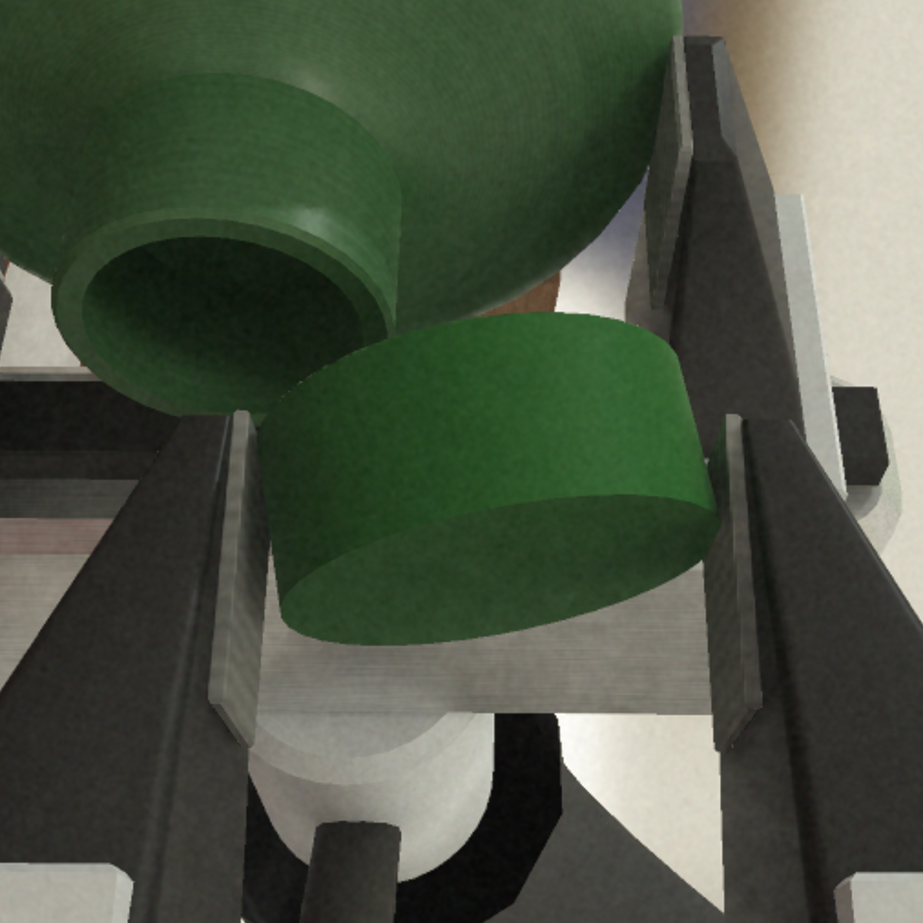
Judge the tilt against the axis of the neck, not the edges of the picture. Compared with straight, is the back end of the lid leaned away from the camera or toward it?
Away from the camera
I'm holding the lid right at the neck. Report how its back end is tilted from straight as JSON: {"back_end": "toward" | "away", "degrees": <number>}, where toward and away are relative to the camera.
{"back_end": "away", "degrees": 11}
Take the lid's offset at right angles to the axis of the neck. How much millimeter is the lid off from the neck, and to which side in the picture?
19 mm to the right
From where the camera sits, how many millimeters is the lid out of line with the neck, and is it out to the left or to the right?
19 mm, to the right
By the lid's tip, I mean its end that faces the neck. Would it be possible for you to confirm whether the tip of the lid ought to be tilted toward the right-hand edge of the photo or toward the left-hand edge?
It ought to be tilted toward the right-hand edge.
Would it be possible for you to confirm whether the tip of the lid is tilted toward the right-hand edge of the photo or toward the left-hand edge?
It is tilted toward the left-hand edge.
